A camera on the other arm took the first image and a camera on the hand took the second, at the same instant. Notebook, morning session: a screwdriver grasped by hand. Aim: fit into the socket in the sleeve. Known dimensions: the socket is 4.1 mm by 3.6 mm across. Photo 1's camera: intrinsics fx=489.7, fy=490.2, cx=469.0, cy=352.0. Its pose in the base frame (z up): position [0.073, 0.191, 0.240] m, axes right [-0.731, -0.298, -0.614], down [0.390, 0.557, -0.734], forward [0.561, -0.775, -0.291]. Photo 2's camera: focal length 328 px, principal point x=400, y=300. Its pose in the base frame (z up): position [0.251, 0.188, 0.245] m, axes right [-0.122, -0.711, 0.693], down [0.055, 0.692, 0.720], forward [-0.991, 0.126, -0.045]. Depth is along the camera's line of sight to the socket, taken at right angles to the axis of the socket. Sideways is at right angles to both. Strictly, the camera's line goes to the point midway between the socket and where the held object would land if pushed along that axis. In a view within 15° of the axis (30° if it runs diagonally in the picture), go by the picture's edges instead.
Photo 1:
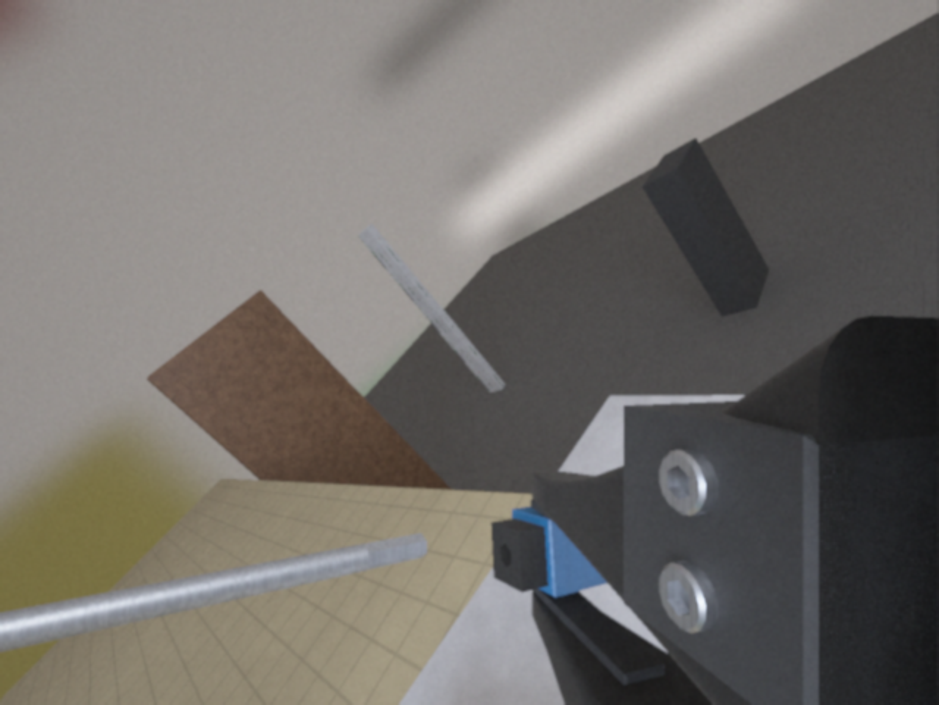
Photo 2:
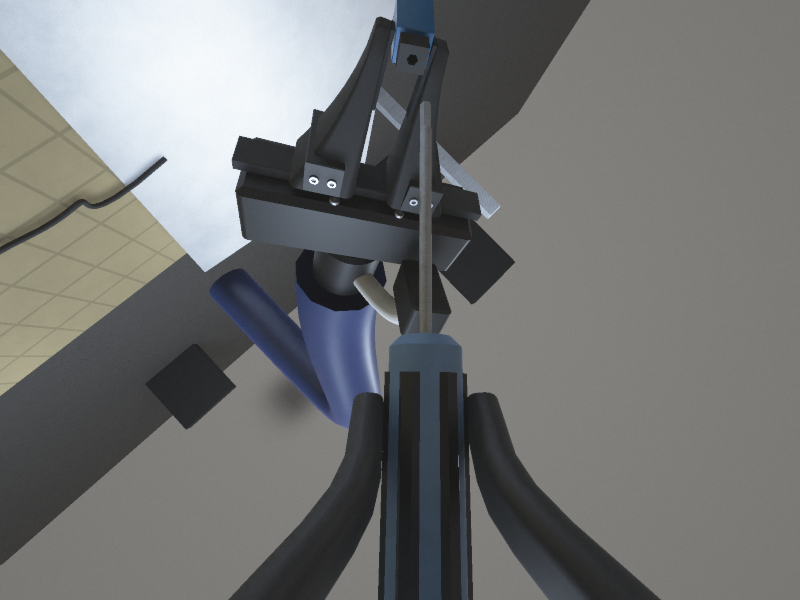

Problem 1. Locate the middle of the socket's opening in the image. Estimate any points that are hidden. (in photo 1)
x=505, y=555

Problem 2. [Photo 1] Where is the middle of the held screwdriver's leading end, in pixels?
x=422, y=544

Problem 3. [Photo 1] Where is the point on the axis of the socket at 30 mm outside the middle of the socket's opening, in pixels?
x=339, y=589

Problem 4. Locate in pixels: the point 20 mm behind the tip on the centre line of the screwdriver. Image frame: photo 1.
x=296, y=571

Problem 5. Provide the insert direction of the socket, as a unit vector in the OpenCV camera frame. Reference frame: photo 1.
[0.88, 0.02, 0.47]

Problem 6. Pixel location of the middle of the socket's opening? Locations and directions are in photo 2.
x=412, y=59

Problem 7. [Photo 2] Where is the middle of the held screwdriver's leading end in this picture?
x=425, y=104

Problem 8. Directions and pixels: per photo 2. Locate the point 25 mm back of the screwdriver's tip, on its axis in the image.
x=425, y=168

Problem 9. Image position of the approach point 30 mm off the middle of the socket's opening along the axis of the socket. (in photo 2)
x=413, y=126

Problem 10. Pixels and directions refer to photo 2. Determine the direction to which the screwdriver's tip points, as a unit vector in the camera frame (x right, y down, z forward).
[0.02, -0.97, 0.24]

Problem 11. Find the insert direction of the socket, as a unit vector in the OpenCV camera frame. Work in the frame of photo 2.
[0.00, -0.95, 0.32]

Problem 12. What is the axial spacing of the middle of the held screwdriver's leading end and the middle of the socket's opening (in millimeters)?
17.0

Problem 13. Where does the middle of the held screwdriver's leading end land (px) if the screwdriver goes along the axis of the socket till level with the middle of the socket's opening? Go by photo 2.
x=424, y=68

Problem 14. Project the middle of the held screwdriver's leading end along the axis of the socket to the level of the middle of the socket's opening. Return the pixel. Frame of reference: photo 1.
x=511, y=529

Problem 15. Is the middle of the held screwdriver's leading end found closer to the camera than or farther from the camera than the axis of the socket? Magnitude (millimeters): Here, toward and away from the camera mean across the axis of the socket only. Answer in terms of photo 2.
3.4 mm farther

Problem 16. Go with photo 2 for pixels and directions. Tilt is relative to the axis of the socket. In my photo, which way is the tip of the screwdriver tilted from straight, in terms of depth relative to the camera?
Toward the camera

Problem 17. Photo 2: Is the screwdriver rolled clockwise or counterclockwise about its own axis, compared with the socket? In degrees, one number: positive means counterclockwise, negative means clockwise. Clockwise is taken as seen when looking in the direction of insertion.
0
